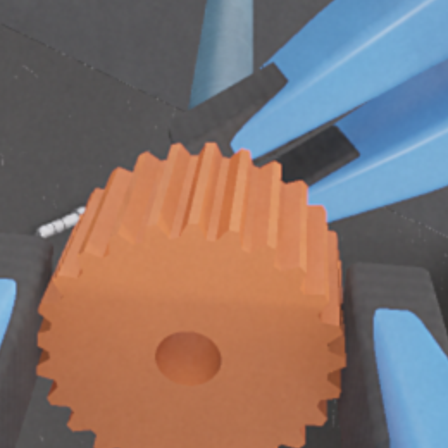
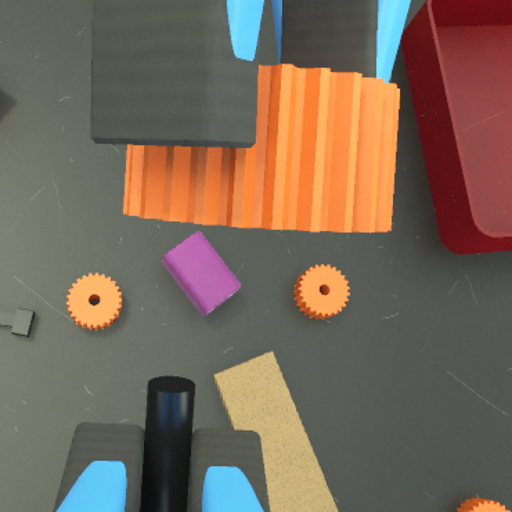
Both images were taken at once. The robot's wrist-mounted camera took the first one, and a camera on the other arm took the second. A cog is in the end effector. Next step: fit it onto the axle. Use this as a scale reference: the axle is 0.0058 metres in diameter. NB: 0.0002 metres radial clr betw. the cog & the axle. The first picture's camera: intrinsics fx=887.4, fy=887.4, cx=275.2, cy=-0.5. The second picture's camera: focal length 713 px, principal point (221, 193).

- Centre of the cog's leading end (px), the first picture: (206, 262)
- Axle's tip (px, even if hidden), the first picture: (210, 235)
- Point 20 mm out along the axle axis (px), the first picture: (201, 330)
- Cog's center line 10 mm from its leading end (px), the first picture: (194, 323)
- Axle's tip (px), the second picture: (171, 384)
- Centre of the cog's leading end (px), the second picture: (255, 220)
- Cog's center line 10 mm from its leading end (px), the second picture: (261, 130)
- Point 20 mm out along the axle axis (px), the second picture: (182, 219)
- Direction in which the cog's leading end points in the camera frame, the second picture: [-0.06, 1.00, 0.01]
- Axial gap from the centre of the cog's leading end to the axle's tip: 21 mm
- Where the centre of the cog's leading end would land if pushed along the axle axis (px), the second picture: (242, 403)
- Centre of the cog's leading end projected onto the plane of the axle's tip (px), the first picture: (214, 171)

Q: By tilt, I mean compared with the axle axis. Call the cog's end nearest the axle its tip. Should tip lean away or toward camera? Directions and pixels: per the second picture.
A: away

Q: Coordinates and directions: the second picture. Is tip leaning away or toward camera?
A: toward

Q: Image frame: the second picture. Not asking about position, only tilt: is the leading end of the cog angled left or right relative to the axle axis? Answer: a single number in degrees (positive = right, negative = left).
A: 0

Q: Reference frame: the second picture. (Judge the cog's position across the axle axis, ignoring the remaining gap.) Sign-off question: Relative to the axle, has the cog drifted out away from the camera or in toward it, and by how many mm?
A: In toward the camera, 5 mm

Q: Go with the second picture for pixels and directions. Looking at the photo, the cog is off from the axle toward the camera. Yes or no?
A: Yes

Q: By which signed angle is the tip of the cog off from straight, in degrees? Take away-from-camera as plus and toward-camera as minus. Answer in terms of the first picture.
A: -2°

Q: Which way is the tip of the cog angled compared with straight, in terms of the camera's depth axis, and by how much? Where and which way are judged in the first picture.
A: Toward the camera, 2°
